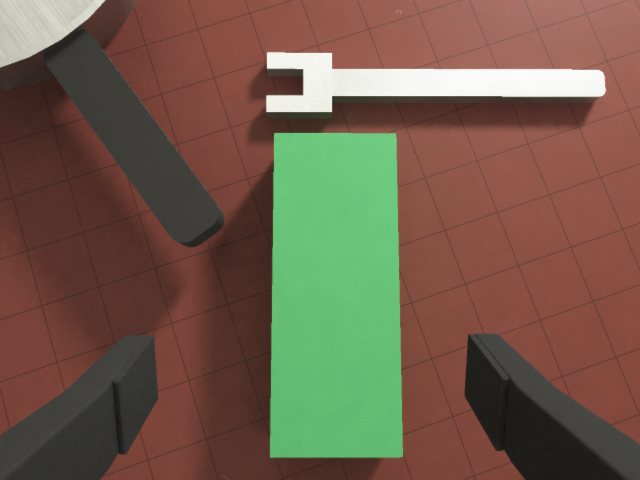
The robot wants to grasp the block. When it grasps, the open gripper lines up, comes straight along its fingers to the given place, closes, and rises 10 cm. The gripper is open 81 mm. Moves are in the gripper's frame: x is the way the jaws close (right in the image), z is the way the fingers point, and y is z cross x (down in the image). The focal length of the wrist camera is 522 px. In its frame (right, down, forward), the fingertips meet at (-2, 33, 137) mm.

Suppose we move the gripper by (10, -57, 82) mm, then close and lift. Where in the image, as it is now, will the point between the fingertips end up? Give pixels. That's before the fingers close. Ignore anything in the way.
(336, 138)

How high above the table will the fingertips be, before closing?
37 mm

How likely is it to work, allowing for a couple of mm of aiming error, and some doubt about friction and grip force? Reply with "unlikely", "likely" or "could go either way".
unlikely
